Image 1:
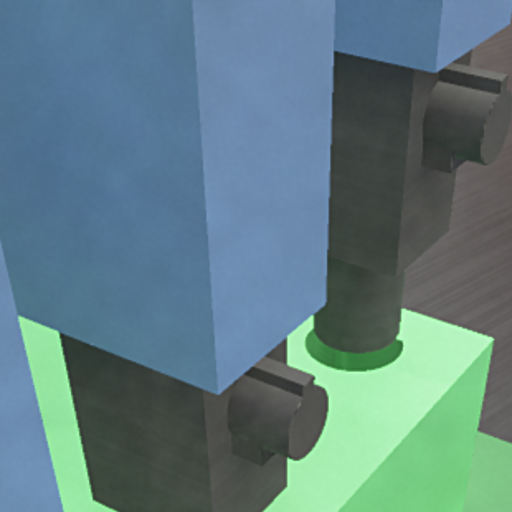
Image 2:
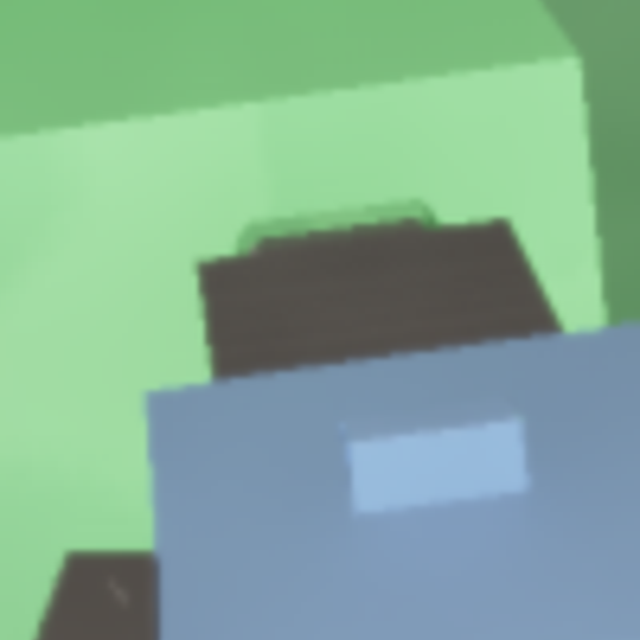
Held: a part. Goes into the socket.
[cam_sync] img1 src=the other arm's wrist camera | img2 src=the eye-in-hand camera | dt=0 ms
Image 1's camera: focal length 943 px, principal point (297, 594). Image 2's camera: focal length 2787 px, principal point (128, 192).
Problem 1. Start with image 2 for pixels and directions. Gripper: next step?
It's lined up and straight, so slide it straight in.
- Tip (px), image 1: (356, 330)
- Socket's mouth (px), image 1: (354, 343)
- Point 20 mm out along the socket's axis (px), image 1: (362, 190)
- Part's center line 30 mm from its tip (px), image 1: (371, 78)
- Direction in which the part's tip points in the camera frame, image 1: [-0.01, 0.68, 0.73]
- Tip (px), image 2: (342, 278)
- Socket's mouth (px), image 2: (341, 276)
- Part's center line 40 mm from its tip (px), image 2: (430, 579)
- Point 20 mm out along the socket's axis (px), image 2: (378, 404)
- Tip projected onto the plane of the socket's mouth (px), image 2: (340, 268)
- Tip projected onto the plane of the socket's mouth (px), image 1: (355, 341)
